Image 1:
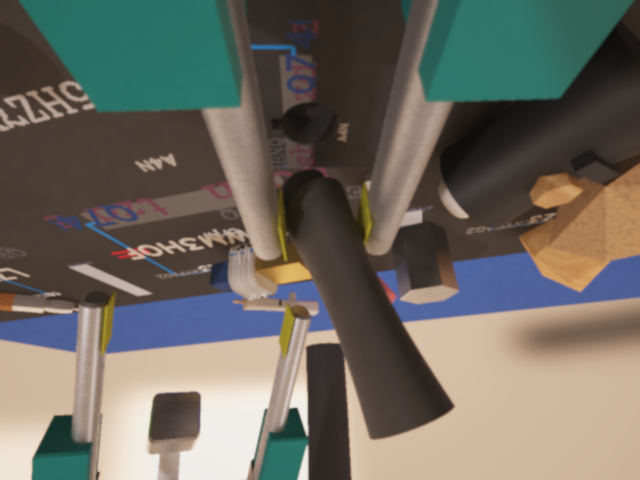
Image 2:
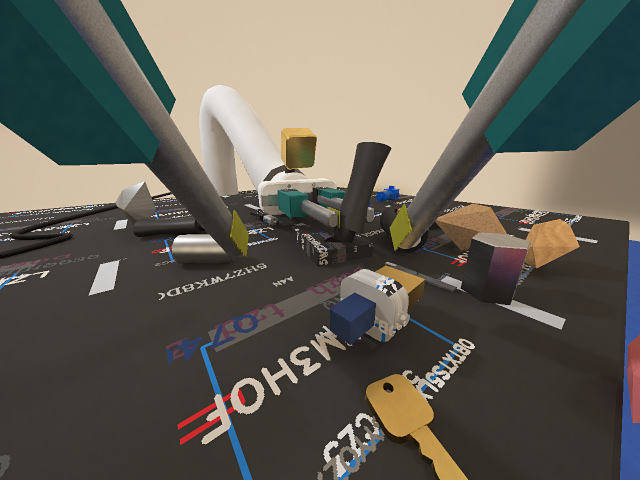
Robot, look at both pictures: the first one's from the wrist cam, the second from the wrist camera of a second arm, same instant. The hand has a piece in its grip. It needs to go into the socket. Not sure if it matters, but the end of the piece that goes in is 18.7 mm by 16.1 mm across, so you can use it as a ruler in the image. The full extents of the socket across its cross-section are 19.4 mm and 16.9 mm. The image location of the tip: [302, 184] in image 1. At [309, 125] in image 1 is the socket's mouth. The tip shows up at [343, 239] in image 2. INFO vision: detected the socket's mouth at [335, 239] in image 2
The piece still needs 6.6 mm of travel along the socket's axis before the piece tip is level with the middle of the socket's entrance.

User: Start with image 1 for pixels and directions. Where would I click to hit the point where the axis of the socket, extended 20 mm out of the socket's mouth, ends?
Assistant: [312, 180]
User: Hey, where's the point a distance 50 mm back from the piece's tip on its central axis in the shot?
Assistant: [364, 321]
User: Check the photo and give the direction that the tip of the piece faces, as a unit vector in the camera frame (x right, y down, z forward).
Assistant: [-0.37, -0.83, 0.41]
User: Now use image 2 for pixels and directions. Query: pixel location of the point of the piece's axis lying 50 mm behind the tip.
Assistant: [362, 181]
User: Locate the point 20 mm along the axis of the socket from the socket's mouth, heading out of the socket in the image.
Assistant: [335, 218]
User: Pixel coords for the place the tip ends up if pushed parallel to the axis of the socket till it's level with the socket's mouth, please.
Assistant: [342, 247]
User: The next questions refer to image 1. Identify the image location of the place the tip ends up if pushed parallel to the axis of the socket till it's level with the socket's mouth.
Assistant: [301, 168]
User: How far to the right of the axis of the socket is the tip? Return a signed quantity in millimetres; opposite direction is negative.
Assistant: -3.2
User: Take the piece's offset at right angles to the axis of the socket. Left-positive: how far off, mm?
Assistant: 3.2 mm
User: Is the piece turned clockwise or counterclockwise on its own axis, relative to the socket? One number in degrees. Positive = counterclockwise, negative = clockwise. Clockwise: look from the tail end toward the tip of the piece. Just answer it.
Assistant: -1
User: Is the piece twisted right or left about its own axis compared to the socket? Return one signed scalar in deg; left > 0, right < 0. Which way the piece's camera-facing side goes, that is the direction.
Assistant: -1
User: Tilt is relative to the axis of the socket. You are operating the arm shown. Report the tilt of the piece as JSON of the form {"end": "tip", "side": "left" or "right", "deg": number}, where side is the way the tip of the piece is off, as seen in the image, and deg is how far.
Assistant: {"end": "tip", "side": "left", "deg": 19}
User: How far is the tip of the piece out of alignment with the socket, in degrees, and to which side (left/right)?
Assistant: 19 degrees, left
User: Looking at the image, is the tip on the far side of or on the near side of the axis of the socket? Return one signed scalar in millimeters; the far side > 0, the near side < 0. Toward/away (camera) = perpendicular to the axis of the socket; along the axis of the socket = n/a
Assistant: 20.5
